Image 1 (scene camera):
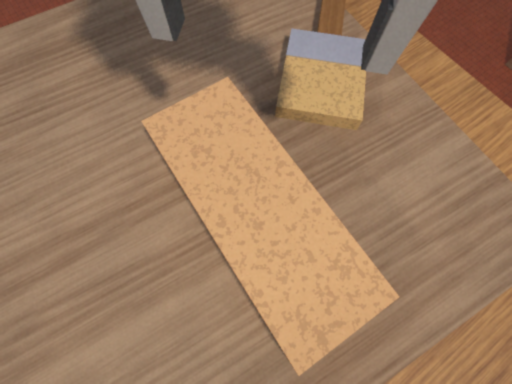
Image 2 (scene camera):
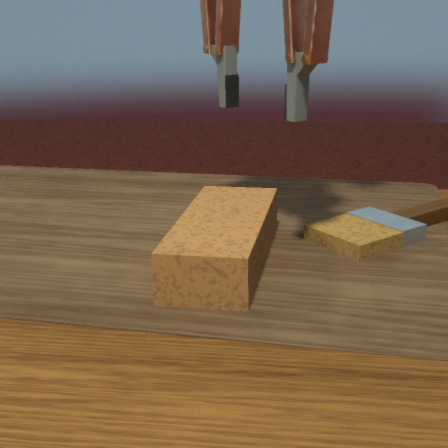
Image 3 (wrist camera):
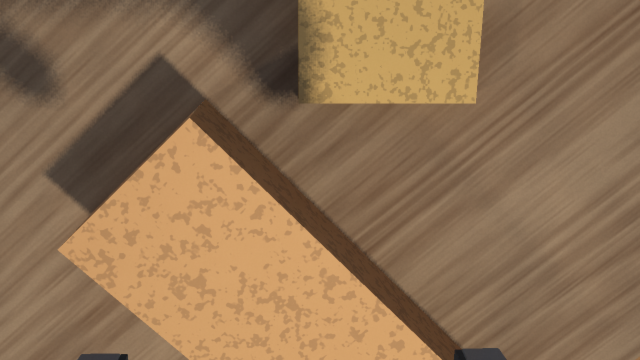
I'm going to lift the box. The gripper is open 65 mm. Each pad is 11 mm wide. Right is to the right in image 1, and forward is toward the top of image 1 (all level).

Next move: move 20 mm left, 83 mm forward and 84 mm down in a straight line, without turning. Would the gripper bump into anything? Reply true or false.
false
